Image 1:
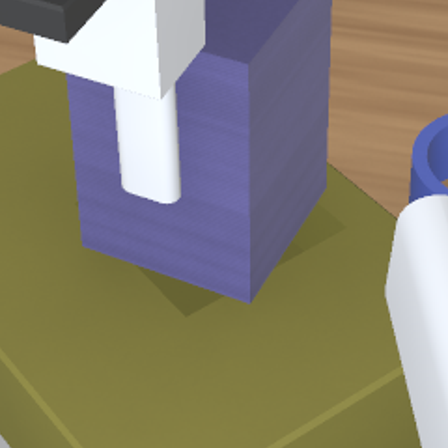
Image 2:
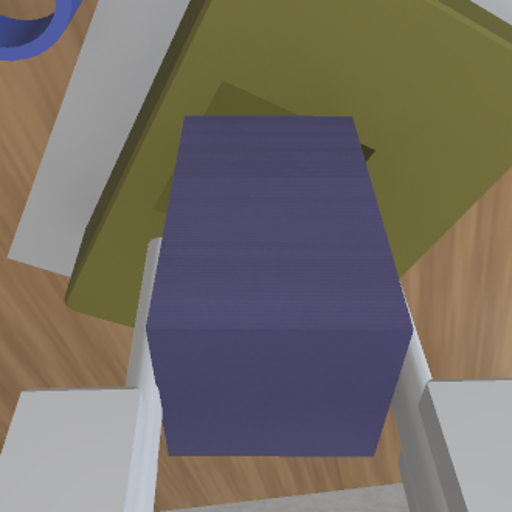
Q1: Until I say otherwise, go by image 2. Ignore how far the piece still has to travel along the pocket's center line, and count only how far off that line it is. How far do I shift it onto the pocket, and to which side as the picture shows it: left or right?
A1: 1.3 mm to the left
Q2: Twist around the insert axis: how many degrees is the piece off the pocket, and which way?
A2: 27°, counterclockwise
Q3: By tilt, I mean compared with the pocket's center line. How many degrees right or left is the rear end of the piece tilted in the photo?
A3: 2° left.
